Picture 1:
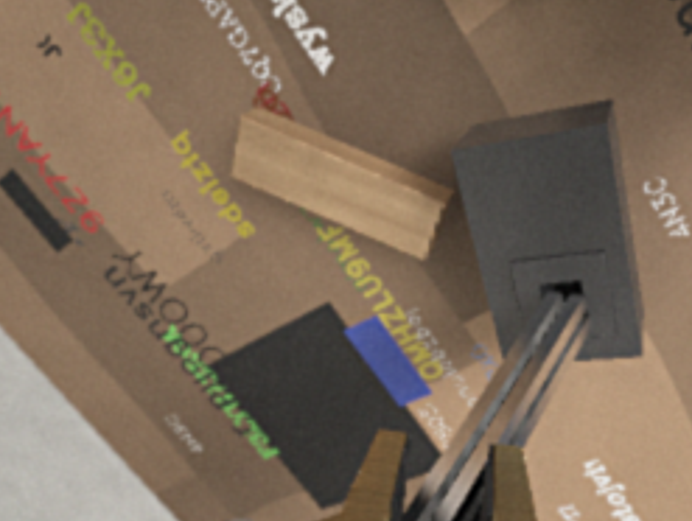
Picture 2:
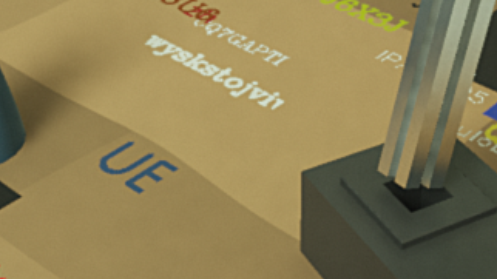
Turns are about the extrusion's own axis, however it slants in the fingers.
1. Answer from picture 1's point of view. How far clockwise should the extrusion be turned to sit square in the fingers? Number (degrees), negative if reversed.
24
